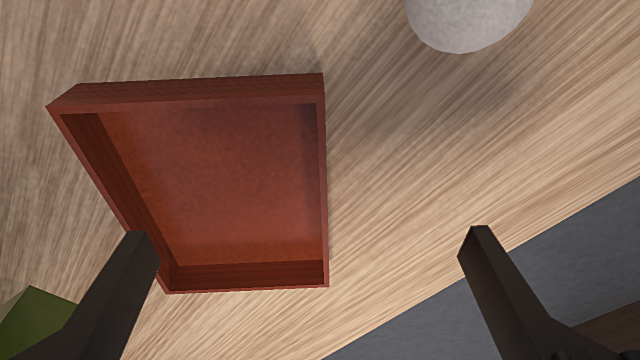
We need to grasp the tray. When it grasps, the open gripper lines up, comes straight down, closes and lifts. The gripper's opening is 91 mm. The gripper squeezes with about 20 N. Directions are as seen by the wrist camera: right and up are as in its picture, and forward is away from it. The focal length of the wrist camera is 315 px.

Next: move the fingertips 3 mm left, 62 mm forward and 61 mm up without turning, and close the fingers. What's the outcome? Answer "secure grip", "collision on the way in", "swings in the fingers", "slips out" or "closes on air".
collision on the way in

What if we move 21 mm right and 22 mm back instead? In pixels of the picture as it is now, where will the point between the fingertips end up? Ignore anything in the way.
[403, 264]

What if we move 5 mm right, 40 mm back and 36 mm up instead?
[336, 81]

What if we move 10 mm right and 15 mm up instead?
[344, 195]

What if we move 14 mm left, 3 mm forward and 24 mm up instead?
[264, 165]

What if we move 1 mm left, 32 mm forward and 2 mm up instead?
[311, 223]

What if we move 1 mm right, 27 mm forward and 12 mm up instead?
[314, 199]

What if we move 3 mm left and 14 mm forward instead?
[304, 237]

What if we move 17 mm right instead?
[369, 244]
